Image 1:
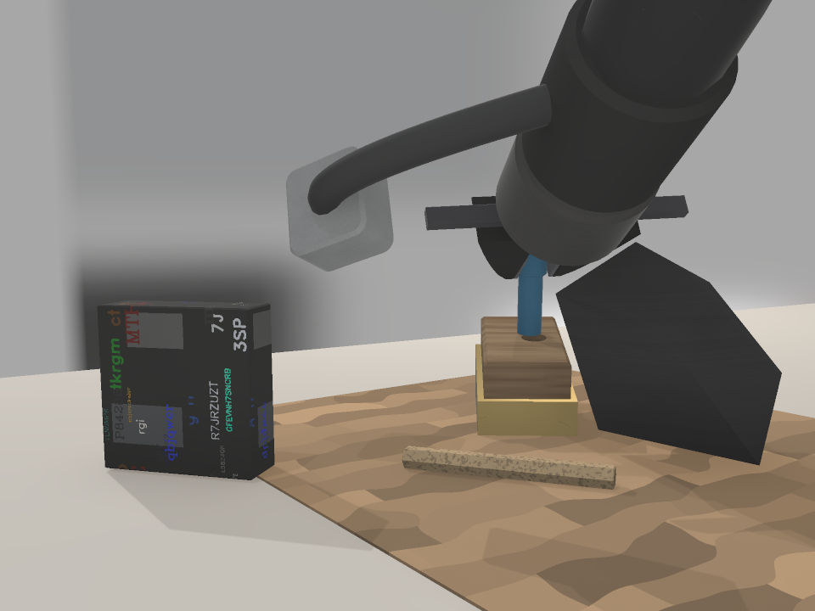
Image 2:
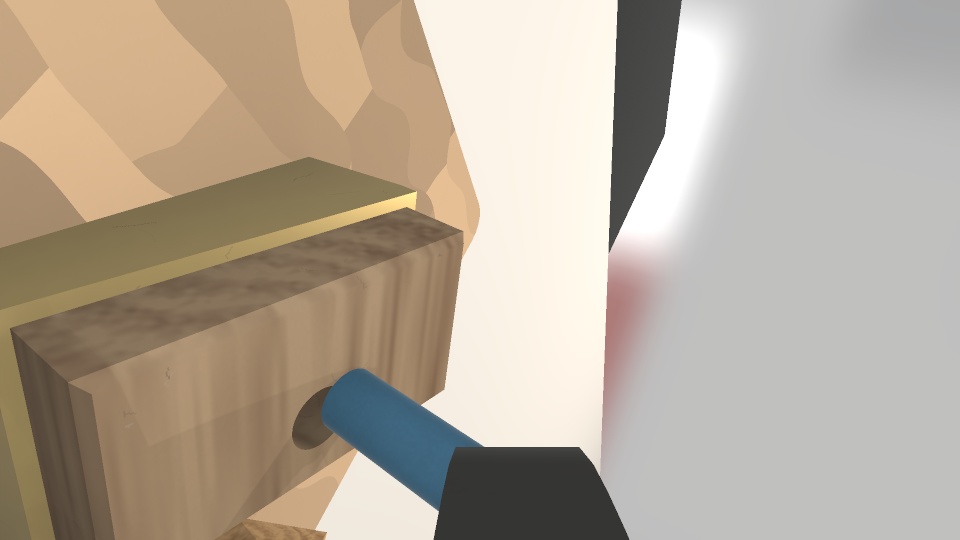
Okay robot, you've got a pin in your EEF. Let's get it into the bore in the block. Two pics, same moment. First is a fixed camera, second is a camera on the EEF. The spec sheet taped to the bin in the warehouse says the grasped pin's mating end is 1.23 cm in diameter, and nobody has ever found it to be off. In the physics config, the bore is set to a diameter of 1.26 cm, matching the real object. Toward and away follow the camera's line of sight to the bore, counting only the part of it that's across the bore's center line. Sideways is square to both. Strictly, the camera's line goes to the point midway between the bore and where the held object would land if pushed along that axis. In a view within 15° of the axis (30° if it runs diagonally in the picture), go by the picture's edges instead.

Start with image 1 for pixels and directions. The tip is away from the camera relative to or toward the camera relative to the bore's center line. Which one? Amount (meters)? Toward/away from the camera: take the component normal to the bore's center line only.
Away, 0.0052 m
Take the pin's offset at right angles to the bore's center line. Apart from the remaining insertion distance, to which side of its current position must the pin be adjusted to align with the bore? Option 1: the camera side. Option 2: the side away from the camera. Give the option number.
1
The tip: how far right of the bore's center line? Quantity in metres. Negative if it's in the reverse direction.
-0.0025
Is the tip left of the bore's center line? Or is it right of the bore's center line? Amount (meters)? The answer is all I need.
Left, 0.0025 m
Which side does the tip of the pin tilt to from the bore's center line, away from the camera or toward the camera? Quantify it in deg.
Away, 1.3°
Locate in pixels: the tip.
(529, 332)
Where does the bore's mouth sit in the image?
(533, 337)
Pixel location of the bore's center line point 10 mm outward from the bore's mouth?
(534, 318)
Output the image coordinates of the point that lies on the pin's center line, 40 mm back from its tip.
(531, 255)
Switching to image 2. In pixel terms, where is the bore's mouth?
(320, 417)
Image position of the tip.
(348, 398)
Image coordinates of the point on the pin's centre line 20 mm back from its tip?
(428, 455)
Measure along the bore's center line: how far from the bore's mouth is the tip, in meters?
0.0012 m
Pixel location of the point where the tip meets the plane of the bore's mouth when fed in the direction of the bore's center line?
(343, 395)
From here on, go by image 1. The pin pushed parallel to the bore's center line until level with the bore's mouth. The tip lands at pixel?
(529, 334)
